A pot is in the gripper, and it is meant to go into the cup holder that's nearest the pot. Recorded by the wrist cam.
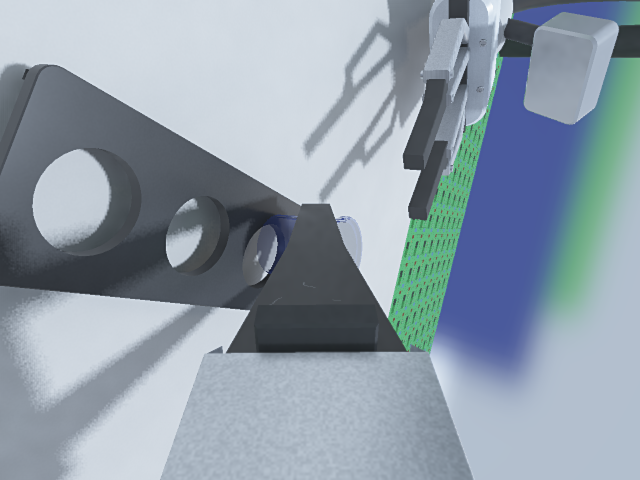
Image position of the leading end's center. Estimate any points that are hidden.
(277, 244)

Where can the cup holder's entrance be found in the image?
(265, 256)

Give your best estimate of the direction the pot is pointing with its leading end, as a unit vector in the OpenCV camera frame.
[-0.84, -0.11, 0.53]

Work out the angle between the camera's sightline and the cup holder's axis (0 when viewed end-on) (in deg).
54 deg

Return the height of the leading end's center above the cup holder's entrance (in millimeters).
3.7 mm

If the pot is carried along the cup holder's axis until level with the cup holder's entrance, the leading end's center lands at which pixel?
(271, 242)

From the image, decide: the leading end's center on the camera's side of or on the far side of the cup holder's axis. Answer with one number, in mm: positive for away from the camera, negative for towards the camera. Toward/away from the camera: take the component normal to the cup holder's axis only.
1.2

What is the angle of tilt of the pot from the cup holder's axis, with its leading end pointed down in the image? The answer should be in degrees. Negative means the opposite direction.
6

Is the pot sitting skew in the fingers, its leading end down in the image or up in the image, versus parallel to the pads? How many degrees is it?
Down, 8 deg

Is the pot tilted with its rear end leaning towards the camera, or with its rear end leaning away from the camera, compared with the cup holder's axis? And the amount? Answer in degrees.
Towards, 4 deg

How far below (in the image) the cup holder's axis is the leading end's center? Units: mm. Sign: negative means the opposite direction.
-7.5

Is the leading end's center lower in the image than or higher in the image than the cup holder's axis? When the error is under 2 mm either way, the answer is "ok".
Higher

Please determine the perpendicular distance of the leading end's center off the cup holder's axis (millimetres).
7.6 mm
